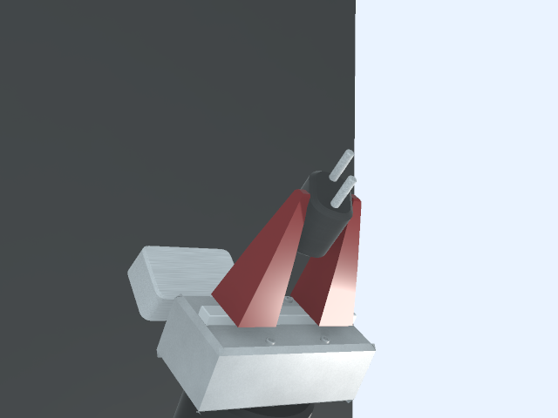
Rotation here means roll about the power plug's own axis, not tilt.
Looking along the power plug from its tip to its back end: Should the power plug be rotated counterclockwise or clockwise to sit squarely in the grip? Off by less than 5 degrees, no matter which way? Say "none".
counterclockwise

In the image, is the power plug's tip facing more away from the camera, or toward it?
toward

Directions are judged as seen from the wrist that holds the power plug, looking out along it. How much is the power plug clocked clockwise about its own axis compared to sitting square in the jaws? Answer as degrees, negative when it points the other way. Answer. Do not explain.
-23

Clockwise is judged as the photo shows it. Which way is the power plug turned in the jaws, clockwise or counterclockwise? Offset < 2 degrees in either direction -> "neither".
clockwise
